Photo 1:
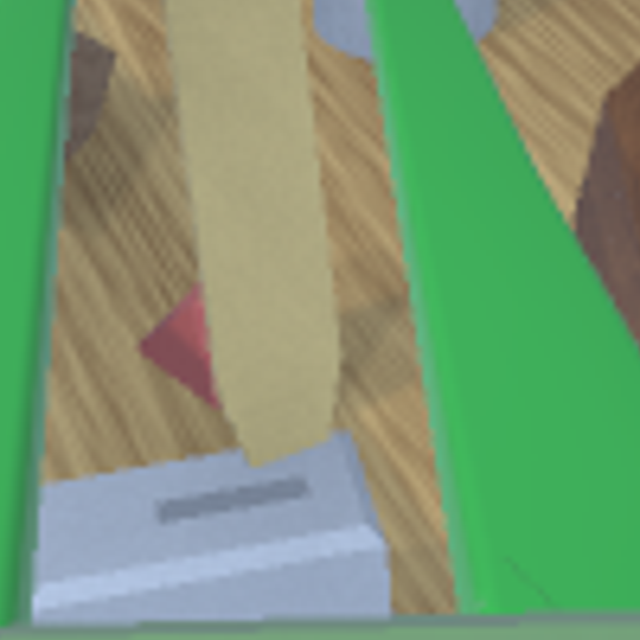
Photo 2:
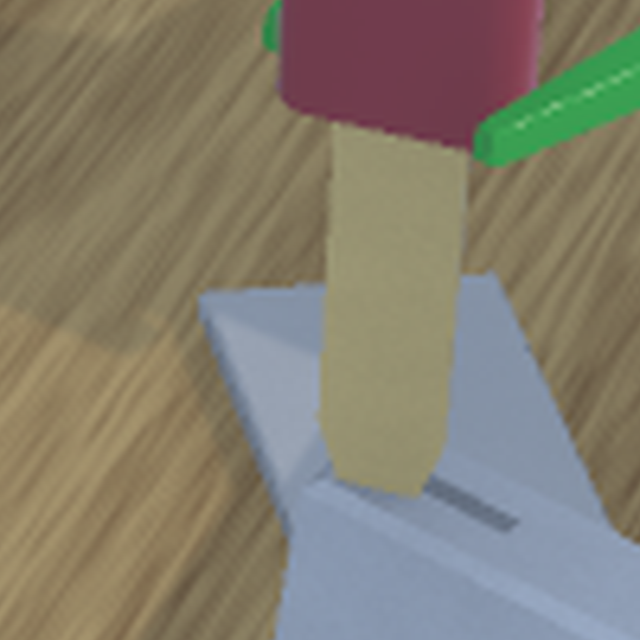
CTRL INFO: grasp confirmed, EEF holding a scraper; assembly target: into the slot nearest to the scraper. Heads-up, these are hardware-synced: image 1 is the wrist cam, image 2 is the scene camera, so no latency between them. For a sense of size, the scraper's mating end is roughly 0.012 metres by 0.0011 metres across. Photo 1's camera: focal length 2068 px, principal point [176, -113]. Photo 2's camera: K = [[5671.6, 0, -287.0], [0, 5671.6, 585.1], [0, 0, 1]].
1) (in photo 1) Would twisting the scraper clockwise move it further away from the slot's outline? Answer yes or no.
No

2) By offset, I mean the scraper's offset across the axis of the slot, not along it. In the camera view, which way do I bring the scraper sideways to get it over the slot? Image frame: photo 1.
To the left

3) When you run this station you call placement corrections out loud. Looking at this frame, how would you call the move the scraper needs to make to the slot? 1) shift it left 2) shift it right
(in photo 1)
1

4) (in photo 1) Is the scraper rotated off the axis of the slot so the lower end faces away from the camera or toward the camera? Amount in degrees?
toward, 11°

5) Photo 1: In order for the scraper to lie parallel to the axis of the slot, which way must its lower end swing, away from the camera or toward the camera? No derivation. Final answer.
away

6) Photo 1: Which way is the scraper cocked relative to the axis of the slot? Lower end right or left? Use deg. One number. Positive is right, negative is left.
+1

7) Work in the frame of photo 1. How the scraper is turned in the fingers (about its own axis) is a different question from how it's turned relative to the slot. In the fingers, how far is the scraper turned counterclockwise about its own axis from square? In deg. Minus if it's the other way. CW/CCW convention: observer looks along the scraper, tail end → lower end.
+24

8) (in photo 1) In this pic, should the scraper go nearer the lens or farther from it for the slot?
Nearer

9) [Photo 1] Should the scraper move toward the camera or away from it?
toward
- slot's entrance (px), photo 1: [232, 499]
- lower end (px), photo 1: [289, 453]
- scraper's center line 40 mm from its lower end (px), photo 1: [235, 37]
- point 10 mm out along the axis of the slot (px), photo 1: [222, 411]
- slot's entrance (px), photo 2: [453, 496]
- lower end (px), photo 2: [378, 487]
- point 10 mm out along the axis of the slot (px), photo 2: [469, 414]
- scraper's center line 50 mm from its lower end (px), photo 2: [404, 110]
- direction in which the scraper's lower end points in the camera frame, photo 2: [0.05, 0.64, 0.77]
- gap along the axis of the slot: 0 mm
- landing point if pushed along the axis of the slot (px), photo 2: [377, 490]
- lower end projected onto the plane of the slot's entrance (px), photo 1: [289, 456]

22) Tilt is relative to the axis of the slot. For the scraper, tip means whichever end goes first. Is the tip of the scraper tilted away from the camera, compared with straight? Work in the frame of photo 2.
Yes

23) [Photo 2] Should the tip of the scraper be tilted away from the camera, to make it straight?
No
